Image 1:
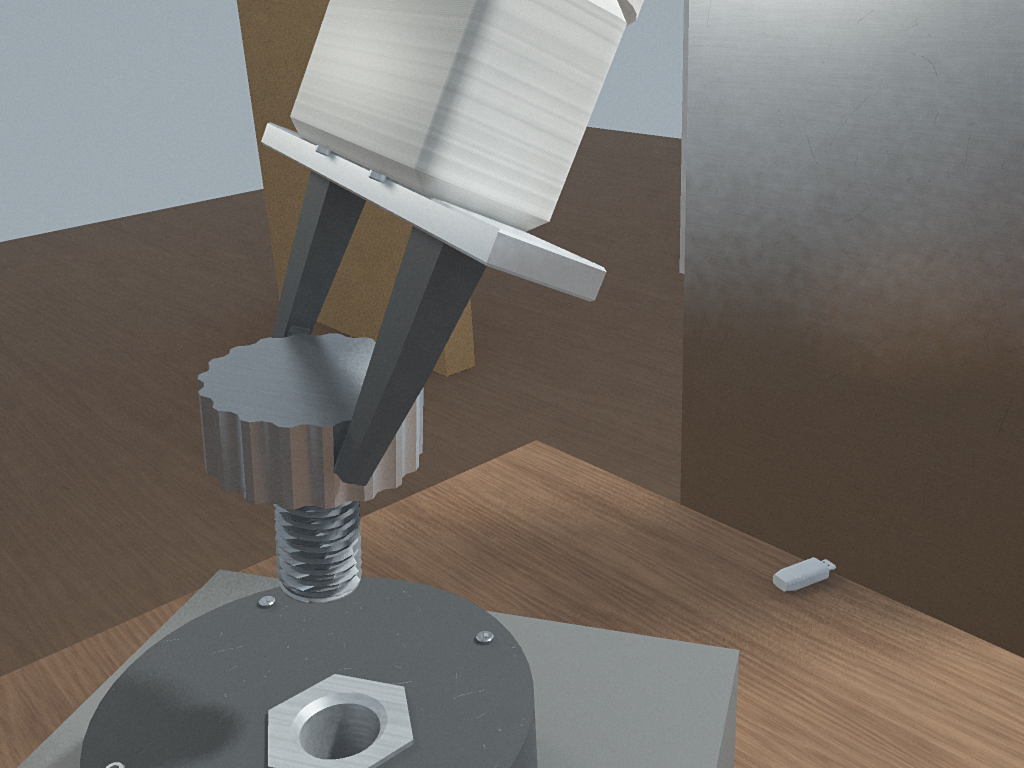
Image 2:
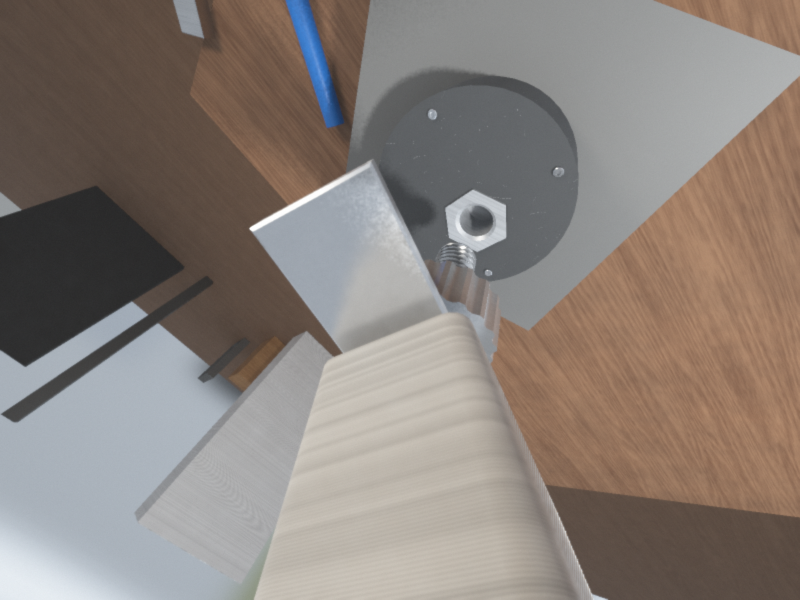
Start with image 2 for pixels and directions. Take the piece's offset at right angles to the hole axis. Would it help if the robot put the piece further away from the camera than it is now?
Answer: Yes
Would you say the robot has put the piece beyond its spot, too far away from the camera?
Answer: No
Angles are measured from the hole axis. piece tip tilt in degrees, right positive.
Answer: -6
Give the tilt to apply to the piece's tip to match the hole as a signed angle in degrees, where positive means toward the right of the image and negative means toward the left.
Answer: +6°
